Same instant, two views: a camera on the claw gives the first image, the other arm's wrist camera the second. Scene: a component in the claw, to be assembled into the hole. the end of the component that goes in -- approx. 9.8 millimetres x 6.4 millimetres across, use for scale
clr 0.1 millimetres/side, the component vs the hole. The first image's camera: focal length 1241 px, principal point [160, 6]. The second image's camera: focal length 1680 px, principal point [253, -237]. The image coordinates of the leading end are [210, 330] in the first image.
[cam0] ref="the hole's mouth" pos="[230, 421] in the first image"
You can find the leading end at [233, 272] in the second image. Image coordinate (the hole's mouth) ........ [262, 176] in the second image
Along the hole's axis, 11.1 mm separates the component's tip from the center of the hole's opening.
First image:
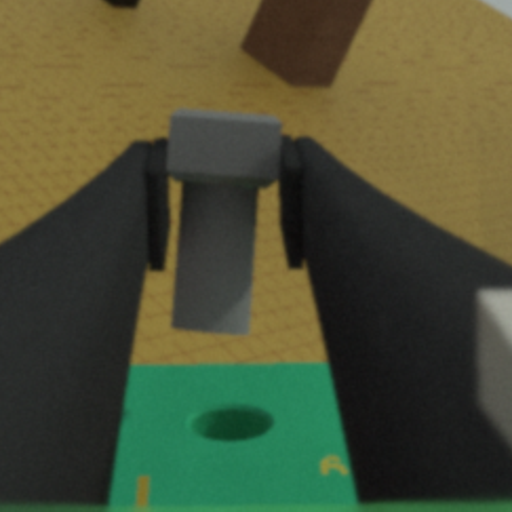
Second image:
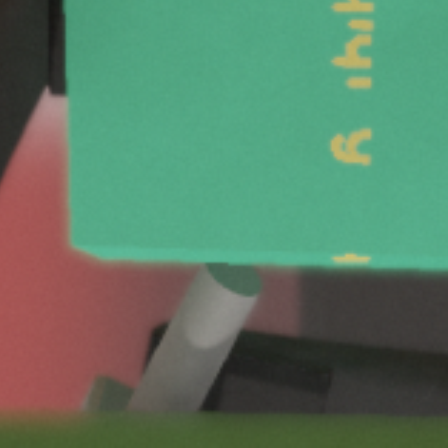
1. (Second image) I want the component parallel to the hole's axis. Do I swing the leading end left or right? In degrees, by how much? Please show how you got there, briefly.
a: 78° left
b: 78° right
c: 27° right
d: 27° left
Leading end at [233, 272]
10 mm back along its center line: [188, 358]
If it were straight, that would be at [234, 364]
The difference has a component of 45.2 px left
At about 9.98 px/mm, that's 45.2 / 9.98 = 4.5 mm
Its back end leans asin(4.5 / 10) = 27° that way, so its leading end points right
So: d
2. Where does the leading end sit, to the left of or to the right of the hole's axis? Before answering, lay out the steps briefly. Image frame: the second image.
Leading end at [233, 272], hole at [262, 176]
Gap along the axis ≈ 11.1 mm
Pushed straight in, it lands at [233, 166]
Its miss has a component of 29.2 px left
Scale that way ≈ 10.25 px/mm
Offset = 29.2 / 10.25 = 2.8 mm
So: Left
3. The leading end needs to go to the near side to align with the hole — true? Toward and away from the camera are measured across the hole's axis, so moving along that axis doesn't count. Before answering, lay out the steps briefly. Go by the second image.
The second image: leading end at [233, 272], hole at [262, 176]
The first image: leading end at [210, 330], hole at [230, 421]
Let g be the gap along the axis, d the offset away from the second image's camera, and s the offset to the right in the second image
s ≈ -2.8 mm
In the second image it looks 9.2 mm out along the axis: 0.91 g - 0.41 d = 9.2
In the first image it looks -2.2 mm across the axis (right is positive): -1.0 d - 0.07 s = -2.2
Solving: g = 11.2 mm, d = 2.4 mm
So: Yes
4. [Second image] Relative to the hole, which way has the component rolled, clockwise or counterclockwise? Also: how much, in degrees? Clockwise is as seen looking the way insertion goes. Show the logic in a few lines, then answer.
Across its leading end, its midline runs from [205, 257] to [262, 286]
Matched to the hole, that would run from [205, 257] to [262, 286]
So it's rolled about 0°
So: 0°
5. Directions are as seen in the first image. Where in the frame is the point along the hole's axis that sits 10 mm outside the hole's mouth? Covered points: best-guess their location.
[228, 351]
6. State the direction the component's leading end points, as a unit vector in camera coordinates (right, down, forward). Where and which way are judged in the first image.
[-0.08, 0.98, -0.16]
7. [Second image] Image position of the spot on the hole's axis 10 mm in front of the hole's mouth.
[262, 272]
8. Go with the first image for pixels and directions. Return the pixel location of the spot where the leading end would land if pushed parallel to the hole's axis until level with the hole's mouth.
[212, 407]
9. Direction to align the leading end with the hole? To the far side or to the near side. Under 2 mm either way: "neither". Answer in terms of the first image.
Near side
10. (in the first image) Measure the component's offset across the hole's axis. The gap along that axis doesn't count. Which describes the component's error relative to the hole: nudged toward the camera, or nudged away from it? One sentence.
It's nudged away from the camera.
